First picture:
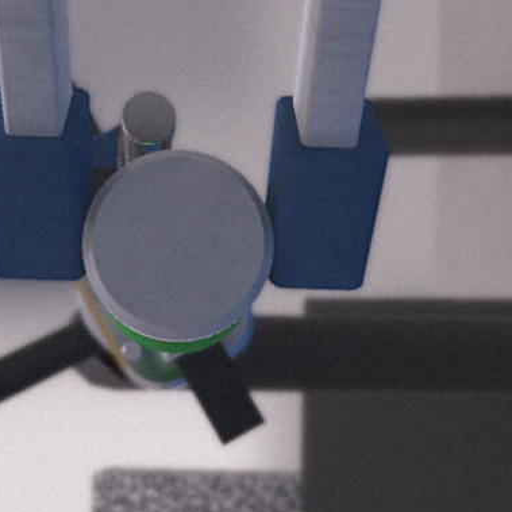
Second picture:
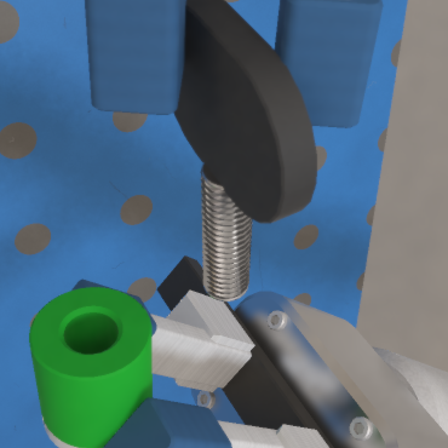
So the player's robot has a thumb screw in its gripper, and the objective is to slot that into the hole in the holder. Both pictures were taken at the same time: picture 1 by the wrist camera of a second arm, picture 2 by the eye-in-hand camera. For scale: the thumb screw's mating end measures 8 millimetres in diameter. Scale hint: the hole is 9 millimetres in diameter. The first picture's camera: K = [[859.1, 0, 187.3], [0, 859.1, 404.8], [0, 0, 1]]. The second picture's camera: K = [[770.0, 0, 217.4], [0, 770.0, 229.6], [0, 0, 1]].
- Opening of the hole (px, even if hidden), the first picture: [177, 277]
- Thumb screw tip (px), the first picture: [148, 116]
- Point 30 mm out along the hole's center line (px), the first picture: [176, 304]
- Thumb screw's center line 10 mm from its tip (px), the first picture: [145, 145]
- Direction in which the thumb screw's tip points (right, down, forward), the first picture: [0.09, -0.10, -0.99]
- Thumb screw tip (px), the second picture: [225, 283]
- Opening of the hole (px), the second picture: [90, 329]
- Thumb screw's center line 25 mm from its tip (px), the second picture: [227, 178]
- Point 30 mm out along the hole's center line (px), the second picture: [78, 189]
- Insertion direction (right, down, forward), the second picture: [-0.05, 0.74, 0.67]
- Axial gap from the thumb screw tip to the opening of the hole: 5 mm
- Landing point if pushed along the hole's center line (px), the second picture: [224, 303]
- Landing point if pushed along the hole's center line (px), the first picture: [147, 103]
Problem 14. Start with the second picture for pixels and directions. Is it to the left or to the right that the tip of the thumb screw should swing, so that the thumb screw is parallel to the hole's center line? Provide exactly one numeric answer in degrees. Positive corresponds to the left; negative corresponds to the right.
3
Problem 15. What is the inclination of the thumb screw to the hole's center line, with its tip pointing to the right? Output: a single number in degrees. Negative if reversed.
3
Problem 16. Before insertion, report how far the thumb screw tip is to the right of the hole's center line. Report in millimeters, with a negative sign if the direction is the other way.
23
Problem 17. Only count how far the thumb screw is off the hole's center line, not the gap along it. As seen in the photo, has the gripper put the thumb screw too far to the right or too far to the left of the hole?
It has put it too far to the right.
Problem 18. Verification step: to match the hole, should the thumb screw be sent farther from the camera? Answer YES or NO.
NO
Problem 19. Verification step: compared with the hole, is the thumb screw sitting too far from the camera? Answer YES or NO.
YES
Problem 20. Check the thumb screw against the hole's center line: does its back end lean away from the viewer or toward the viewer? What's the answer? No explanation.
Toward
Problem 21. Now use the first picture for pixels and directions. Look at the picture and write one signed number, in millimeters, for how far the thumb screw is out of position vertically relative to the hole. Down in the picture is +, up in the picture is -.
-23 mm
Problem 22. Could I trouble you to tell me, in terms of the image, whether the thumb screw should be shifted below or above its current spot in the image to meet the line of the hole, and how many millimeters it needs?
Below, 23 mm
